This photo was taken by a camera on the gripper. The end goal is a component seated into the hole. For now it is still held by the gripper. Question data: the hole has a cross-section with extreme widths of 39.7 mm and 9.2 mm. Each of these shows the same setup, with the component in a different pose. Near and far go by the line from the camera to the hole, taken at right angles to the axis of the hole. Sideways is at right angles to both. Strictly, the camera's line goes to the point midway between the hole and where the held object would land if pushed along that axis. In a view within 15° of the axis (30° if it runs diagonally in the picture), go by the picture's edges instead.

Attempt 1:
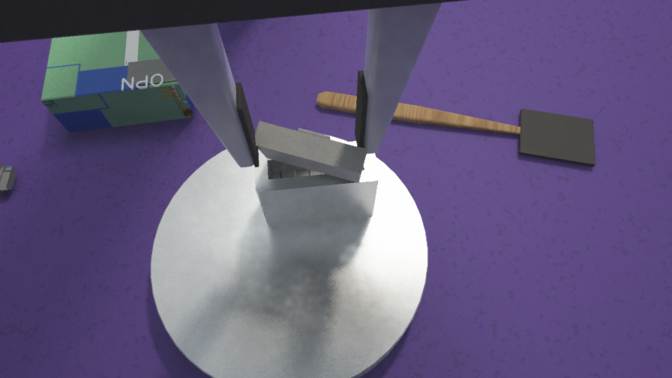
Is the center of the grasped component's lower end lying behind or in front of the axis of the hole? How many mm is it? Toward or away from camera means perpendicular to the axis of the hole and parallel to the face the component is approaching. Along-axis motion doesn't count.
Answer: 0.0 mm

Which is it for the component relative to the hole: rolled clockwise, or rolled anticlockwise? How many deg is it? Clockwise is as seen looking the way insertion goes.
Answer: clockwise, 22.2°

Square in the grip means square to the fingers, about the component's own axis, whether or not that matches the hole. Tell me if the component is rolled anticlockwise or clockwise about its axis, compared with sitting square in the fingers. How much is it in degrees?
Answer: clockwise, 22.3°

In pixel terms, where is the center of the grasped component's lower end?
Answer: [315, 160]

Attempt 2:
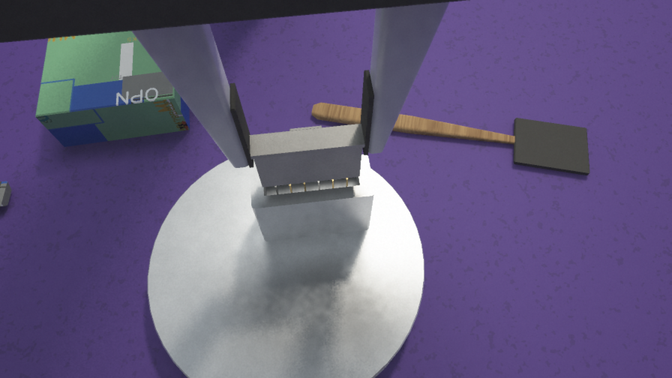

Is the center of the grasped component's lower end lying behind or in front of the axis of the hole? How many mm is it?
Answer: 0.0 mm

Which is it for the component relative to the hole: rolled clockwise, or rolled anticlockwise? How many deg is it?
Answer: 0.0°

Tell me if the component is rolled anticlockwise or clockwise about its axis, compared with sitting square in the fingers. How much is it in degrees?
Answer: 0.0°

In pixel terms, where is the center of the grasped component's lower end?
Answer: [310, 173]

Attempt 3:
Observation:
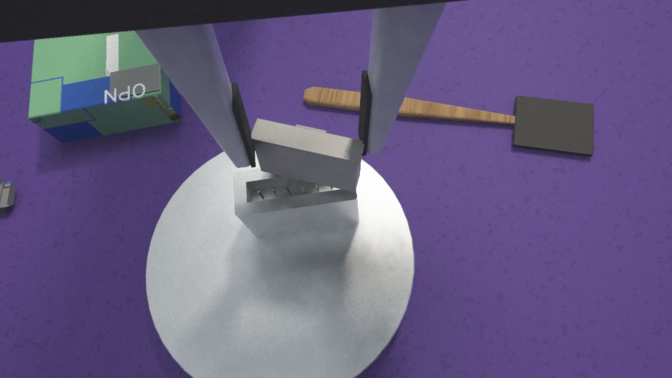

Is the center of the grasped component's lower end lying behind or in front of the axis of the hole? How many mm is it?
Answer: behind, 0.2 mm

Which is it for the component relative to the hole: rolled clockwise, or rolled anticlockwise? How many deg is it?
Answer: clockwise, 21.5°

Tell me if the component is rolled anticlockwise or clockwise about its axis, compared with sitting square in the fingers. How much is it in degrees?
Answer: clockwise, 21.5°

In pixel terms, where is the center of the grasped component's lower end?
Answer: [310, 173]

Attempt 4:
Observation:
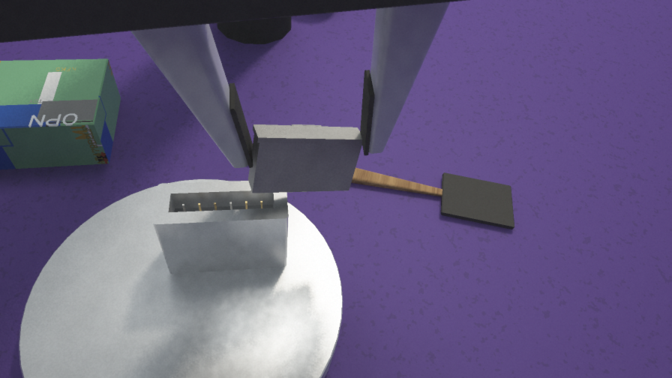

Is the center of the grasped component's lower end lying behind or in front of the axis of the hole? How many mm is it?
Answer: behind, 0.9 mm

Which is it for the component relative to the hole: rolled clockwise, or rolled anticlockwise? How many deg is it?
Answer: anticlockwise, 9.2°

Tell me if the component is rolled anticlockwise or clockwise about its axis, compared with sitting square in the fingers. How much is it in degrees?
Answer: anticlockwise, 12.8°

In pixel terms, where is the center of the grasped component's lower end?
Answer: [299, 185]

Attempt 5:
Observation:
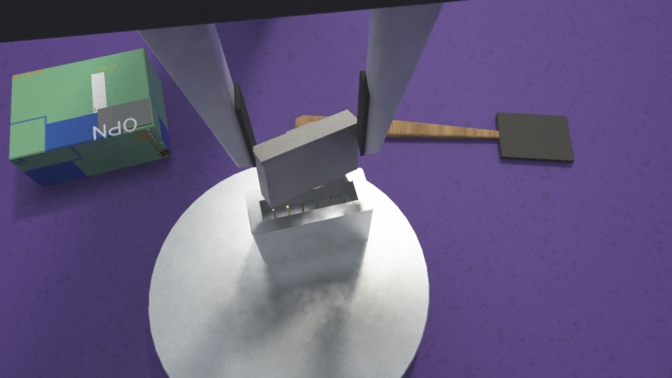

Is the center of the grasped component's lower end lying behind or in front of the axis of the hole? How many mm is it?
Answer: behind, 3.7 mm

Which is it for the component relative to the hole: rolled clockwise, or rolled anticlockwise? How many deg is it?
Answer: anticlockwise, 18.5°

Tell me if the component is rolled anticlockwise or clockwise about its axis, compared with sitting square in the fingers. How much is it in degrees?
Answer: anticlockwise, 25.4°

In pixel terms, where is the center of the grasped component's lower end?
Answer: [310, 182]

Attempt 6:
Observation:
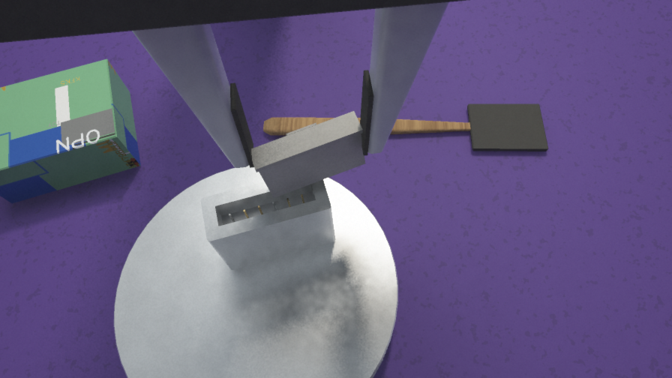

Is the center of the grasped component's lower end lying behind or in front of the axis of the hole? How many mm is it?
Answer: behind, 4.7 mm

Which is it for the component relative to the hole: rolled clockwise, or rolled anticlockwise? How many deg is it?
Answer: anticlockwise, 3.8°

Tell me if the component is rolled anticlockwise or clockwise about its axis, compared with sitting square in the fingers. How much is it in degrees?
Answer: anticlockwise, 12.5°

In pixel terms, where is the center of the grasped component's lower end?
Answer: [316, 172]
